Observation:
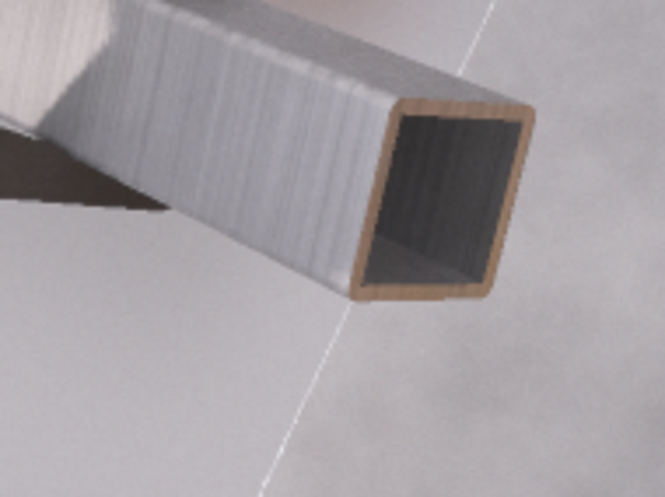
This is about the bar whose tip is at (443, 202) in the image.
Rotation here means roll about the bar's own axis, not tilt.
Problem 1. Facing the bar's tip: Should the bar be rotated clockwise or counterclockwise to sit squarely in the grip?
clockwise
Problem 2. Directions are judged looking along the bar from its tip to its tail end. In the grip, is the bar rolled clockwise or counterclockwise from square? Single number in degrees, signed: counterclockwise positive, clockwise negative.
+16.0
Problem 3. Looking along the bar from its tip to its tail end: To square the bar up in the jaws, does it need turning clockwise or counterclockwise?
clockwise
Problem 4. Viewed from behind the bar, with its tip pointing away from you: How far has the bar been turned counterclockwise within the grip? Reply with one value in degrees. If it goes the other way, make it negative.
-16.0
